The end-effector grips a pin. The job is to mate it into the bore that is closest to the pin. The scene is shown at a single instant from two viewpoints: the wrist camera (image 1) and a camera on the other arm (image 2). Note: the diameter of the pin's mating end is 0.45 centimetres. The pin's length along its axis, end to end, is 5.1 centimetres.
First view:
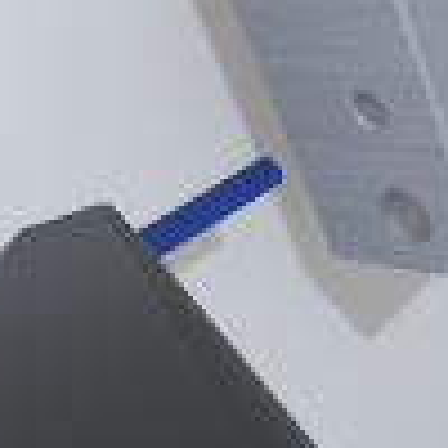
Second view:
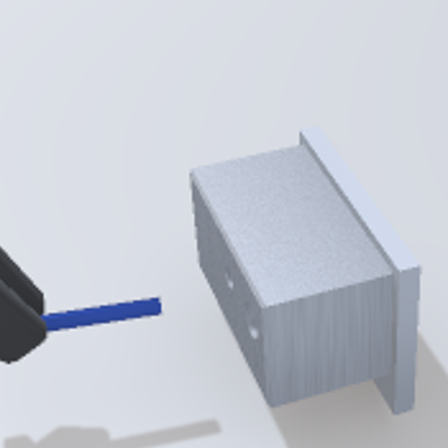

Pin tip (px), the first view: (270, 171)
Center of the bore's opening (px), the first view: (368, 110)
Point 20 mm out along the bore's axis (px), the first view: (282, 181)
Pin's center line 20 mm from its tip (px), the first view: (166, 234)
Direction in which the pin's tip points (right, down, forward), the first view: [0.79, -0.47, 0.39]
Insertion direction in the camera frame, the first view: [0.76, -0.57, 0.32]
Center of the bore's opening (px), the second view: (228, 276)
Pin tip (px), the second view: (160, 305)
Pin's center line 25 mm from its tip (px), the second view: (59, 321)
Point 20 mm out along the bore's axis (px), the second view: (151, 295)
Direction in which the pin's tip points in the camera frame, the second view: [0.96, -0.14, 0.22]
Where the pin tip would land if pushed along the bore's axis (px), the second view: (229, 288)
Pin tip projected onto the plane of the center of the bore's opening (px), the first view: (348, 108)
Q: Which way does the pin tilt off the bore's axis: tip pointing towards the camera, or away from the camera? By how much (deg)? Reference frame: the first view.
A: Away, 4.4 deg
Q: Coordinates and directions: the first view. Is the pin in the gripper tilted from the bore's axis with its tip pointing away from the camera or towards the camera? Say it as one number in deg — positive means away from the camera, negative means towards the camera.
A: 4.4
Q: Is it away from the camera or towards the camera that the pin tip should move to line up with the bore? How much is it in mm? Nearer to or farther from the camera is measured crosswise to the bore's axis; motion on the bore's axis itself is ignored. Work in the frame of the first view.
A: Towards, 3 mm
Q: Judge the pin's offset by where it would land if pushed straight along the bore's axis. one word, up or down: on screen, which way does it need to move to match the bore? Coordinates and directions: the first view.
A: down
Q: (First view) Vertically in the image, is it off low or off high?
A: High
